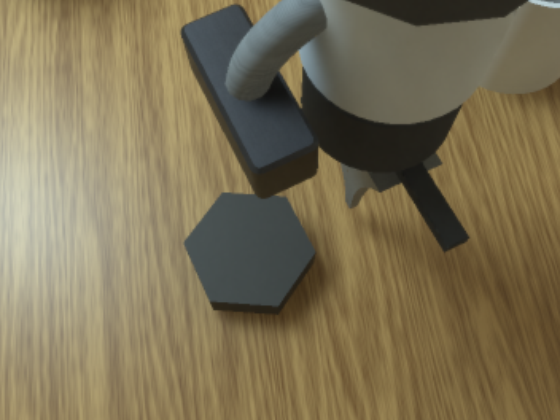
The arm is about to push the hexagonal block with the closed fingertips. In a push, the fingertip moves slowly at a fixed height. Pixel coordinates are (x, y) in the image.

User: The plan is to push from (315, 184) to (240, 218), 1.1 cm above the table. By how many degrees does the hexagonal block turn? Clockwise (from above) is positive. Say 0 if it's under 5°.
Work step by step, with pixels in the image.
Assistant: In the image, it goes mostly left.
The center of mass is at (250, 252).
The push's line passes above the center of mass.
Pushing left, above the center of mass, turns it counterclockwise.
Answer: -25
